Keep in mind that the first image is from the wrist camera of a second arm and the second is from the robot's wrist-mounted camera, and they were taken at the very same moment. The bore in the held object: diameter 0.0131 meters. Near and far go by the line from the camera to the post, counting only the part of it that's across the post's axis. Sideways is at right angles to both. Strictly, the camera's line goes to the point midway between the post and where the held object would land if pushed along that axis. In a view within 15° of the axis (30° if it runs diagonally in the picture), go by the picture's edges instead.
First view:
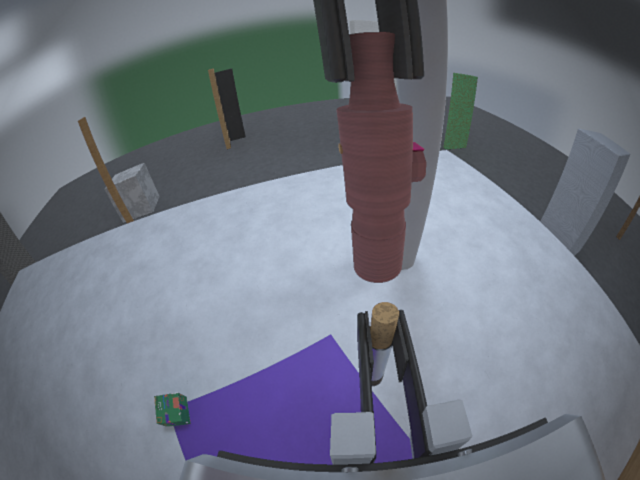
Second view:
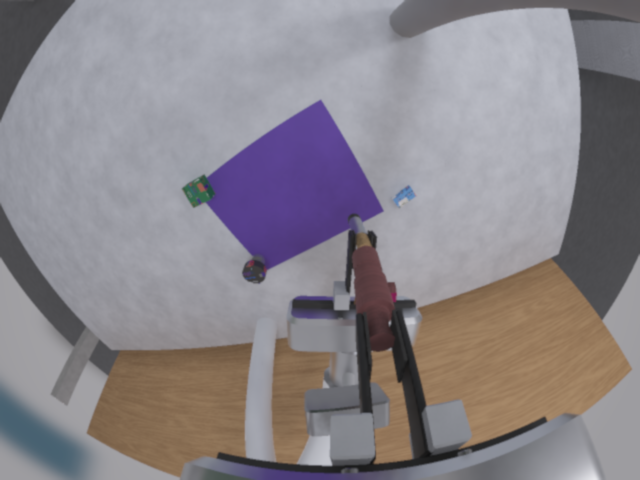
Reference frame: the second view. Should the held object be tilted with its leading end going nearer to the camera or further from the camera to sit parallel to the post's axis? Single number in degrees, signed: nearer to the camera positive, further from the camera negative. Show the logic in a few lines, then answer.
If it were straight, the held object would be seen about 31° from end-on
It's seen about 32° from end-on
Its back end leans 32 - 31 = 1° further from the camera, so its leading end points nearer to the camera
Answer: -1

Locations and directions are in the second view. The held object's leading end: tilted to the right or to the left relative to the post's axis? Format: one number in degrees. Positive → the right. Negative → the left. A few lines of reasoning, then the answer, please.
Leading end at [365, 256]
50 mm back along its center line: [373, 300]
If it were straight, that would be at [378, 297]
The difference has a component of 5.6 px to the left
At about 1.69 px/mm, that's 5.6 / 1.69 = 3.3 mm
Its back end leans asin(3.3 / 50) = 4° that way, so its leading end points to the right
Answer: 4

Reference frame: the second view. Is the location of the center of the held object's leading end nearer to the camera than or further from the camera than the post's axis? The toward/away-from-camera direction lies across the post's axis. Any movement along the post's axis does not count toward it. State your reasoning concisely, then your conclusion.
The second view: leading end at [365, 256], post at [365, 250]
The first view: leading end at [377, 265], post at [385, 312]
Let g be the gap along the axis, d the offset away from the second view's camera, and s the offset to the right in the second view
s ≈ -1.9 mm
In the second view it looks 4.8 mm out along the axis: 0.49 g + 0.87 d + 0.01 s = 4.8
In the first view it looks 18.3 mm out along the axis: 0.62 g - 0.61 d + 0.49 s = 18.3
Solving: g = 23.5 mm, d = -7.7 mm
Answer: Nearer

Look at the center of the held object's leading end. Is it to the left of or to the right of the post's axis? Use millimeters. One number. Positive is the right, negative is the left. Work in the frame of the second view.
-1.9

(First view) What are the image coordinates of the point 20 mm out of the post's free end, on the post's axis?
[390, 281]

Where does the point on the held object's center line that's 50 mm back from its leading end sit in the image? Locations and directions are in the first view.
[376, 143]

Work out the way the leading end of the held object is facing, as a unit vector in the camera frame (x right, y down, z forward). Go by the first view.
[0.13, 0.78, 0.61]

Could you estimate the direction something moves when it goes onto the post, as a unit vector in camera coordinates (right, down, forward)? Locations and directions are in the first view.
[0.08, 0.81, 0.58]

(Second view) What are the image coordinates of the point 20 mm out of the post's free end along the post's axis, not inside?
[369, 261]

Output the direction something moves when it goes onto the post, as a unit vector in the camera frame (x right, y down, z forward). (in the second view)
[-0.01, -0.43, 0.91]

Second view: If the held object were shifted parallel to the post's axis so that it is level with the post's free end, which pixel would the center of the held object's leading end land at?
[360, 243]

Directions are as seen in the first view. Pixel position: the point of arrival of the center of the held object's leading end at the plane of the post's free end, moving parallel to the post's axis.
[374, 302]

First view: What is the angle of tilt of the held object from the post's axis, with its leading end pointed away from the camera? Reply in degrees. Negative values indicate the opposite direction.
3

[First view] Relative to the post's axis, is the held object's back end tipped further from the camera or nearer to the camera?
Nearer

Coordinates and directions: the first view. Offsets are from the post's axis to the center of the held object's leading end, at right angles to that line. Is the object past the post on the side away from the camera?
Yes

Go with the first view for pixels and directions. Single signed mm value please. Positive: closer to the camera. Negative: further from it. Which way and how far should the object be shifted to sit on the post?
5.1
